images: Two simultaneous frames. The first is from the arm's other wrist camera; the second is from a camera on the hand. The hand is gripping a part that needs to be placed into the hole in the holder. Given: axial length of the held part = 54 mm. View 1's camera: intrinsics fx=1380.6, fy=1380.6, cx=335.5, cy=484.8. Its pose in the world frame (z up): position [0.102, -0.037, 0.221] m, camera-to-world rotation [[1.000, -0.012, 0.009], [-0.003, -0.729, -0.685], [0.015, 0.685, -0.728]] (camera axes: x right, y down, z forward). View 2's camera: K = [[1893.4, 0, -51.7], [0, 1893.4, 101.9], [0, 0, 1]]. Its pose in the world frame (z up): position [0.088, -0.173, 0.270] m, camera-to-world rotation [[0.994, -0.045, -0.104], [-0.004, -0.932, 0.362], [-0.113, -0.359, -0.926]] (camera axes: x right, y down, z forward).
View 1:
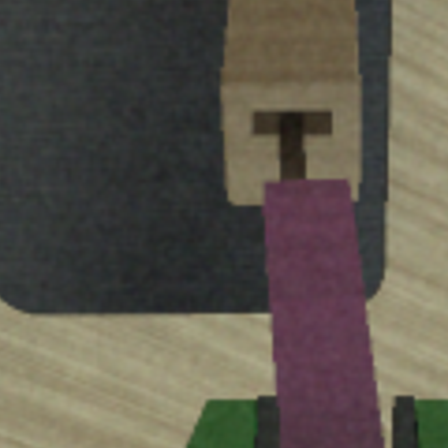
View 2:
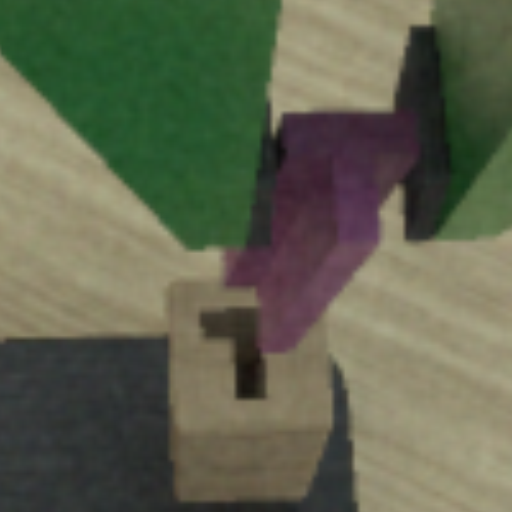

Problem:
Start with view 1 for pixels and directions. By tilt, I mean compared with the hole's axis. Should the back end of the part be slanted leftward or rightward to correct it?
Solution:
It should be slanted leftward.

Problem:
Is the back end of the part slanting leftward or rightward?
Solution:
It slants rightward.

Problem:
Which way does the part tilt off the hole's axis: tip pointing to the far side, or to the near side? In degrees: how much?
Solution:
5° to the near side
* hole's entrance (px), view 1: (291, 146)
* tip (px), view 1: (306, 215)
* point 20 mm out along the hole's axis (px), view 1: (290, 234)
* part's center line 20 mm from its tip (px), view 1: (317, 330)
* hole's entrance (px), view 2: (249, 352)
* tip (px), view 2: (273, 303)
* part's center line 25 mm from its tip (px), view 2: (304, 253)
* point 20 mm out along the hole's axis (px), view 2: (255, 304)
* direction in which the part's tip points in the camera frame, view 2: [0.05, 0.27, 0.96]
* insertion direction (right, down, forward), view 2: [0.11, 0.36, 0.93]
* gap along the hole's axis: 17.2 mm
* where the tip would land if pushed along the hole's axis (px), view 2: (265, 344)
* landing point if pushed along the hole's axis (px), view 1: (306, 140)
